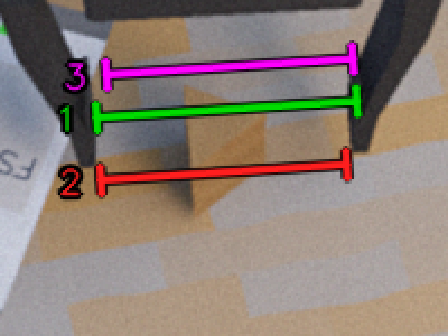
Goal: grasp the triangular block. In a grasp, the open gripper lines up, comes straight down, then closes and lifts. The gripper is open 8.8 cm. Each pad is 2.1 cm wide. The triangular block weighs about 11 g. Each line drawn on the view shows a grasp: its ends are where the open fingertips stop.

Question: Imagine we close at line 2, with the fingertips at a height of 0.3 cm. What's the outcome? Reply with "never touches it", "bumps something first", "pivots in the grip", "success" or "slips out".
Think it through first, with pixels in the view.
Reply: Open fingertips: (100, 180) and (346, 164)
Way in: clear.
The fingers overlap it by 3.7 cm from their tips.
Width at the pads: 2.6 cm
Once gripped, the pads press on it head-on.
Weight: about 11 g
Center of mass: (214, 148), 0.3 cm horizontally from the middle of where it's gripped
The pads can hold that.
Answer: success
